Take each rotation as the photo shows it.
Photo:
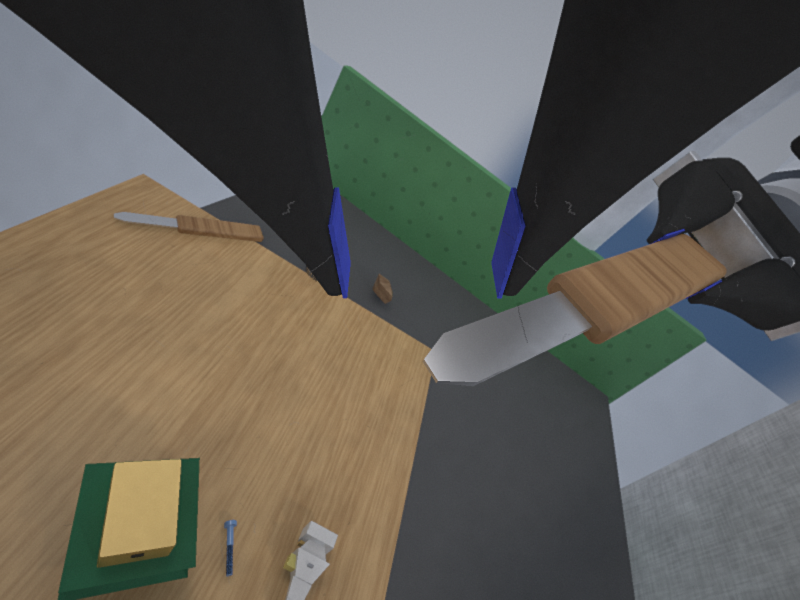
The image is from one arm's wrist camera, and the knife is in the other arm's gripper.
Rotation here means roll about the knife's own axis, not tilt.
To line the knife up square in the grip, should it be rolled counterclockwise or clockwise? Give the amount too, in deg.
Clockwise, 12.9°

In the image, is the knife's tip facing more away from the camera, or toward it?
Toward

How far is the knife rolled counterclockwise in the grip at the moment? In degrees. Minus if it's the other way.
12.9
